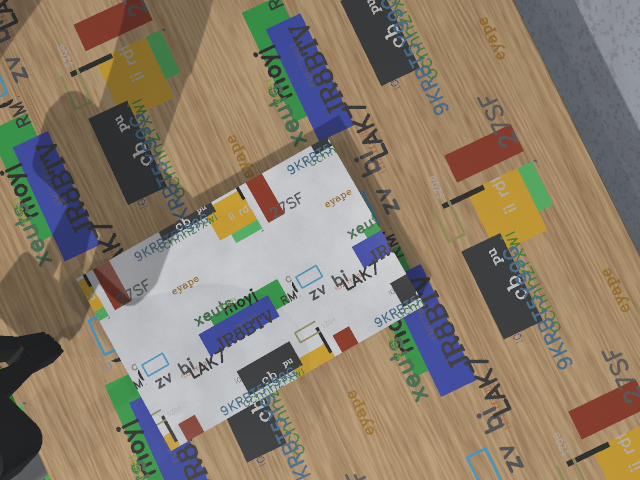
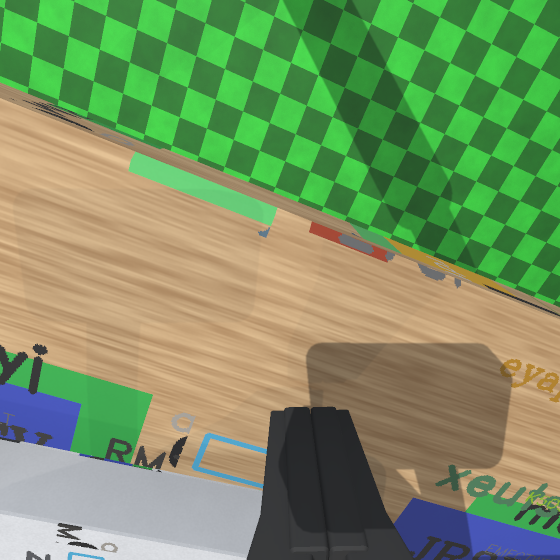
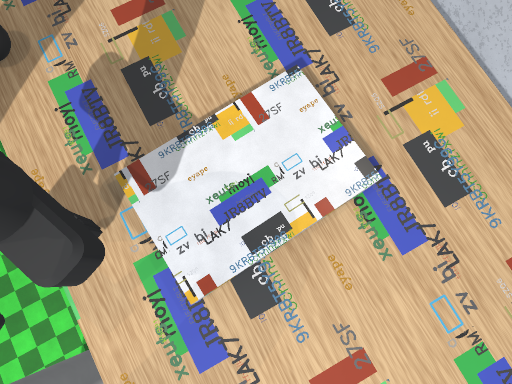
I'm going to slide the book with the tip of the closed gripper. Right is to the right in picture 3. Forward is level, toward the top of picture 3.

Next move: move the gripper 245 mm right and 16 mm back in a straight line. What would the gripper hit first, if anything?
The book
